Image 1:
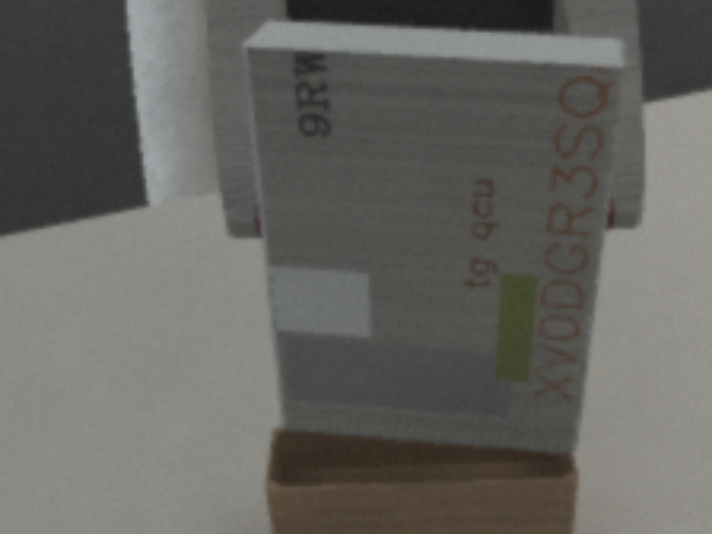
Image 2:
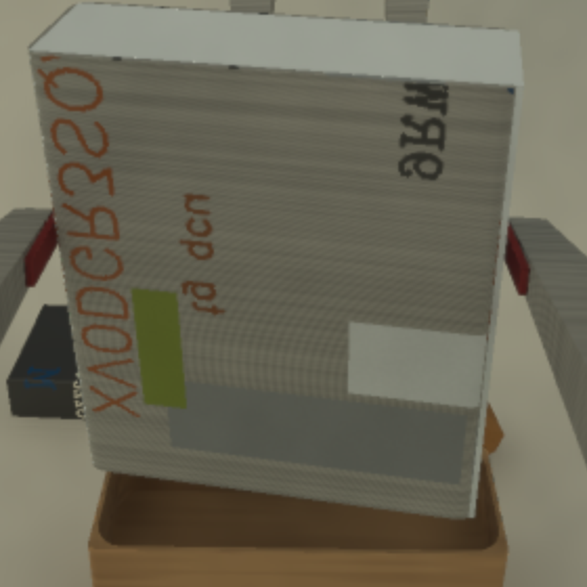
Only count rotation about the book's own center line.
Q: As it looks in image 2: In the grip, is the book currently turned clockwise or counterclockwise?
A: Clockwise
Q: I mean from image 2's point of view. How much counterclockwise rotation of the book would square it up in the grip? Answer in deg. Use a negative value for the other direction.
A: +9.3
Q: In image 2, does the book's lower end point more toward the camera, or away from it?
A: Away
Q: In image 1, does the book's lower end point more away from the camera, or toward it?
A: Away
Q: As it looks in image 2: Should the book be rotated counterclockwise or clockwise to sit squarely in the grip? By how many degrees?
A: Counterclockwise, 9.3°
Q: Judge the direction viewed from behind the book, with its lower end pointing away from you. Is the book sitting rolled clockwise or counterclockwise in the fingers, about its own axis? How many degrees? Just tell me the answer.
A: Clockwise, 9.3°
